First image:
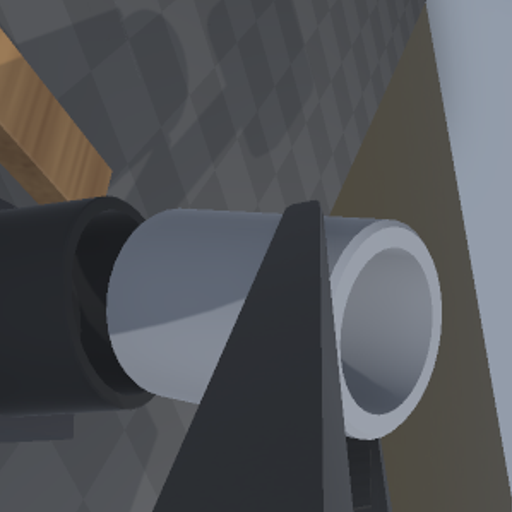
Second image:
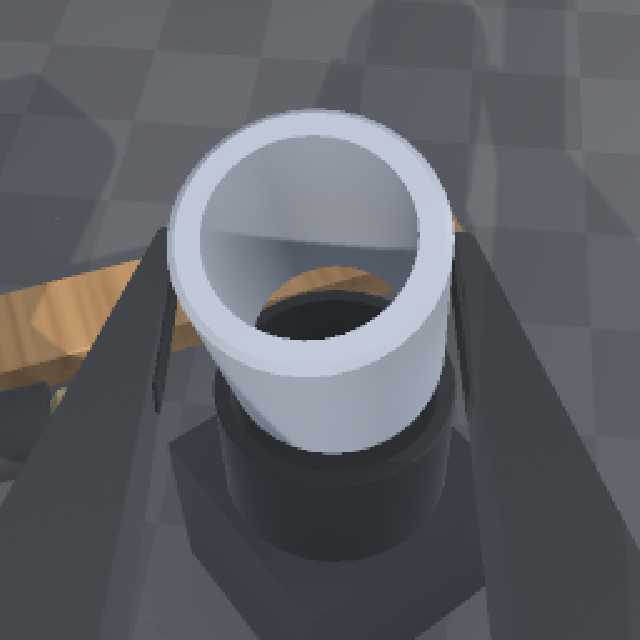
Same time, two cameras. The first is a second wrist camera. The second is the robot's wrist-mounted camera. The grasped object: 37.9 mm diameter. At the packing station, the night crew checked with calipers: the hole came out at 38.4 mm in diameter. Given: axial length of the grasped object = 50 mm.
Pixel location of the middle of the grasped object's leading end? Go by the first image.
(181, 304)
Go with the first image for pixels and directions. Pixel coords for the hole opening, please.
(125, 303)
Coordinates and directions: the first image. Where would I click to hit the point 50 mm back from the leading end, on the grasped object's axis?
(388, 331)
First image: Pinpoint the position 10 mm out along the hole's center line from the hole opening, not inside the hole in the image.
(169, 299)
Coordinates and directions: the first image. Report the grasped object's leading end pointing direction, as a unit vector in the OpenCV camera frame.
[-0.82, -0.15, 0.55]
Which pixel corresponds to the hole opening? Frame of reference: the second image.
(335, 381)
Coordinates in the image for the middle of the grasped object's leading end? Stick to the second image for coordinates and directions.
(334, 345)
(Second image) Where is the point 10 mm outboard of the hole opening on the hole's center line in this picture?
(334, 347)
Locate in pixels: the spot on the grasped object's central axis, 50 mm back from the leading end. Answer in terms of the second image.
(309, 235)
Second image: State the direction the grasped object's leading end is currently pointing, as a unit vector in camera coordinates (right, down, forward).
[0.05, 0.29, 0.96]
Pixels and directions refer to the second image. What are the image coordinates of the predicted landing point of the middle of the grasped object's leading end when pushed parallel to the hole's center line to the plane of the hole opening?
(335, 390)
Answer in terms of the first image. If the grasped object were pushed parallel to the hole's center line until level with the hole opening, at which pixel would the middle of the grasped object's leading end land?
(122, 309)
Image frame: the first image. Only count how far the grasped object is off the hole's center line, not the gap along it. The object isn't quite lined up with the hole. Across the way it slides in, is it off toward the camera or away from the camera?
toward
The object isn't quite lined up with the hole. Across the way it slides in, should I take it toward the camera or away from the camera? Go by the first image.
away
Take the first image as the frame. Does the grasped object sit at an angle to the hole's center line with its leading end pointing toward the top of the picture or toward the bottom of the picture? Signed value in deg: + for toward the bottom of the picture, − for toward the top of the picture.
-9
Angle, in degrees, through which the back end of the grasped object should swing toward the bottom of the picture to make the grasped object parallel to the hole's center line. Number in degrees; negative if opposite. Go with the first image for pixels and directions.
-9
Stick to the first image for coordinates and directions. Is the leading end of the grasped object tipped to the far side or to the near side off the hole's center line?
far side
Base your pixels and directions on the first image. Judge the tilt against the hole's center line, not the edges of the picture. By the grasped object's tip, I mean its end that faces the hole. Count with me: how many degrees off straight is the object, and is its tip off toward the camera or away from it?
19 degrees, away from the camera.
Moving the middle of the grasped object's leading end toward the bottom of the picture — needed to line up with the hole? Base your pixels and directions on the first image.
no
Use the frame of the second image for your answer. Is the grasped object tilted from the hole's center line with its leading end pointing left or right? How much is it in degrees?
right, 4°
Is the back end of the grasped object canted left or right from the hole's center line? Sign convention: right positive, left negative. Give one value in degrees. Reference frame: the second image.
-4
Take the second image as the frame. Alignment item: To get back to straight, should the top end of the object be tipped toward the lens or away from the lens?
The top end should be tipped 21° away from the lens.
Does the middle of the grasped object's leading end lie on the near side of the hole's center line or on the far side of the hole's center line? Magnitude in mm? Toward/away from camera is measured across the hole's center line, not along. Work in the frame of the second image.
near side, 2.1 mm
